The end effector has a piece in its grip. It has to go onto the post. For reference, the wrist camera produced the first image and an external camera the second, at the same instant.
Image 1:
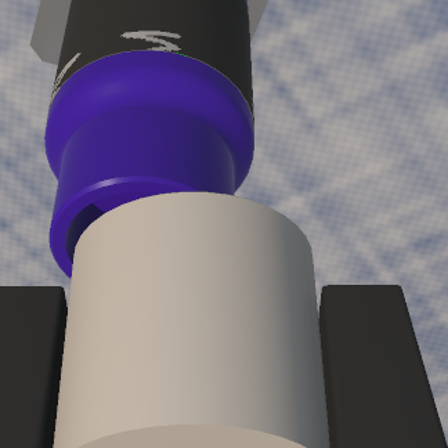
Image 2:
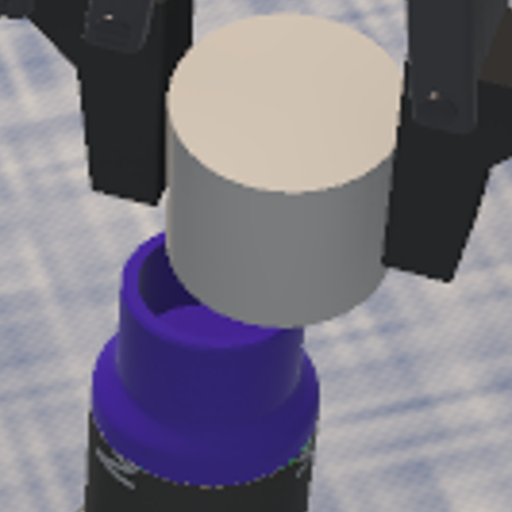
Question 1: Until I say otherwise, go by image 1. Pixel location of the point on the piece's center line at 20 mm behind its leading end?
(192,426)

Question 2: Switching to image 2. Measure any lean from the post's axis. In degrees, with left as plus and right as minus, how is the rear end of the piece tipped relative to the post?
+2°

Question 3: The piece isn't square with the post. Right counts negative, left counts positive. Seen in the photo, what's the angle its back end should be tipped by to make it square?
-2°

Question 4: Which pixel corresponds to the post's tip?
(214,283)

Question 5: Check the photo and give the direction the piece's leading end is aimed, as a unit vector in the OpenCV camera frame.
[0.07, 0.62, 0.78]

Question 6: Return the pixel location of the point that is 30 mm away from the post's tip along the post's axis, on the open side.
(230,102)

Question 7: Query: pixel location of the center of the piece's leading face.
(279,239)

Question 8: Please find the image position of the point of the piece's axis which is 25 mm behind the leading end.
(287,107)

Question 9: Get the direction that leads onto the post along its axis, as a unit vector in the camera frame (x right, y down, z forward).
[0.02, 0.73, 0.69]

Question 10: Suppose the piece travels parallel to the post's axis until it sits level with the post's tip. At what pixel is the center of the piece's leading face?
(275,276)

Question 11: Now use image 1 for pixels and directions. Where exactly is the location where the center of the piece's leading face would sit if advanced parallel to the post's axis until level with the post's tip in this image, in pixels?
(194,223)

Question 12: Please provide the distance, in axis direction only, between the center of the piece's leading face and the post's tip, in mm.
6 mm

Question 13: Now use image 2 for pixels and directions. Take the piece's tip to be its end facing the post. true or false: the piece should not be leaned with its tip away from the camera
true

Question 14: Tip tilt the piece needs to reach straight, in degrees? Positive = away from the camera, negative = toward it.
-8°

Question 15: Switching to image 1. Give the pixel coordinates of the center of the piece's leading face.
(193,262)

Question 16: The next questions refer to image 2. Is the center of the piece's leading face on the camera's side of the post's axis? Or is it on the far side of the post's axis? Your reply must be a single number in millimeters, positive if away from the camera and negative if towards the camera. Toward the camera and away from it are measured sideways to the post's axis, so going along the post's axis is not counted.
2

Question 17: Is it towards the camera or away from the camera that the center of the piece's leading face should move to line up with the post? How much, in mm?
Towards, 2 mm

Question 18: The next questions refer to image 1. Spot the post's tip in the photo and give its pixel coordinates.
(142,246)
